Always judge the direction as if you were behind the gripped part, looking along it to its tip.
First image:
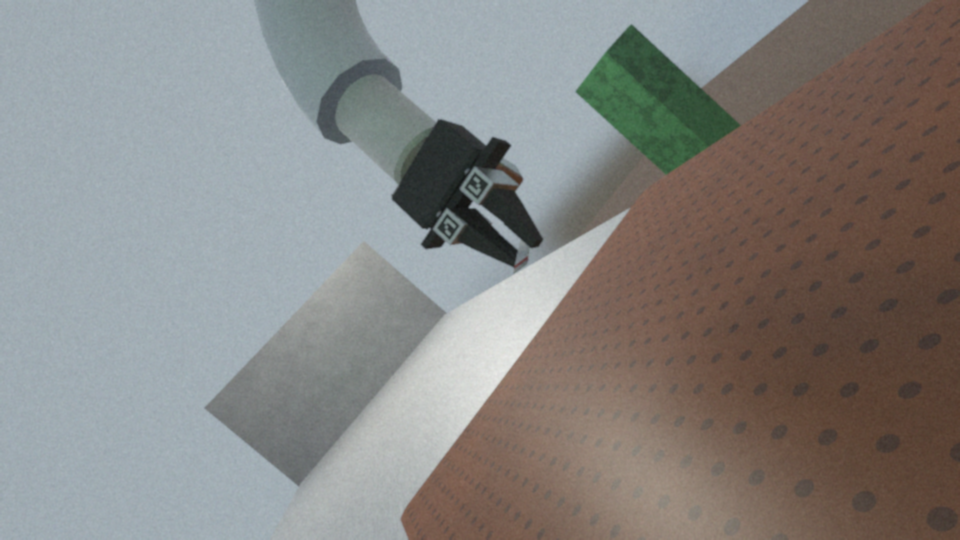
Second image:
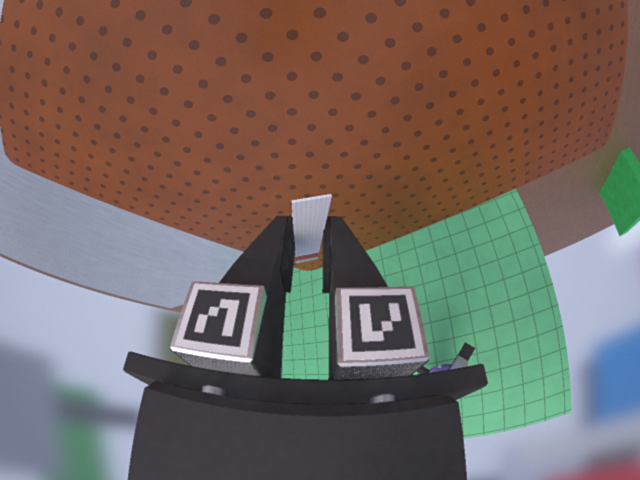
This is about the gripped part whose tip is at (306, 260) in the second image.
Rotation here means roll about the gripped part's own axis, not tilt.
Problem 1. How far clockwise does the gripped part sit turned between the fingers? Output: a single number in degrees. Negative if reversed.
-13.6
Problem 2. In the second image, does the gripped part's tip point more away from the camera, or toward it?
Away
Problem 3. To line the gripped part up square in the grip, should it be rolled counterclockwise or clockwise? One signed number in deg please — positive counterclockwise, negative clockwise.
-13.6
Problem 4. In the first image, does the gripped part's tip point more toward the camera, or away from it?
Toward
